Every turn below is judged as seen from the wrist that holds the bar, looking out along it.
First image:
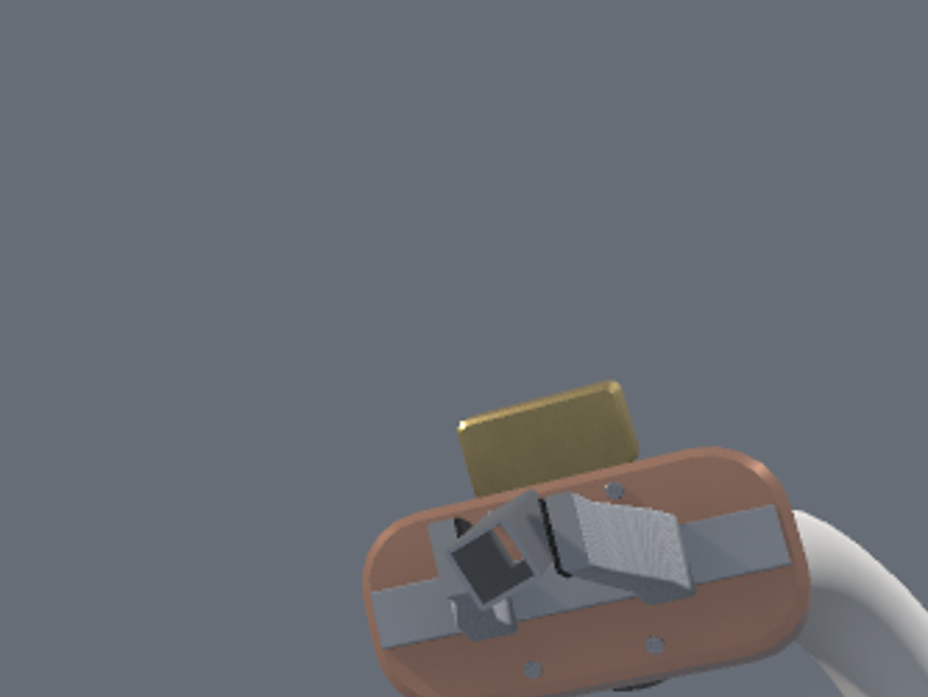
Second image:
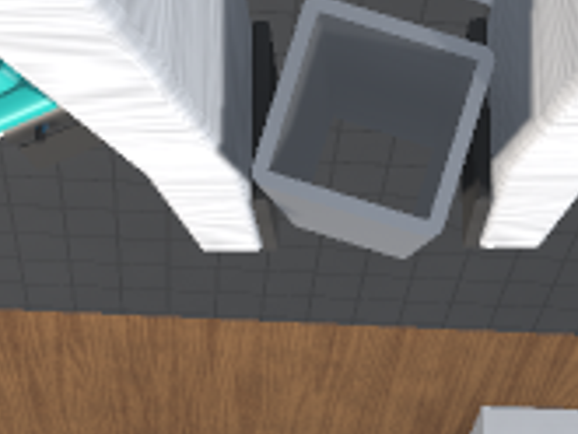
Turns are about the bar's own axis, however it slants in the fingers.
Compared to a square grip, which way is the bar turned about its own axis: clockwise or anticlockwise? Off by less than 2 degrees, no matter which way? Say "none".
clockwise

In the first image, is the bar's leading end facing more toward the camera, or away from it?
toward
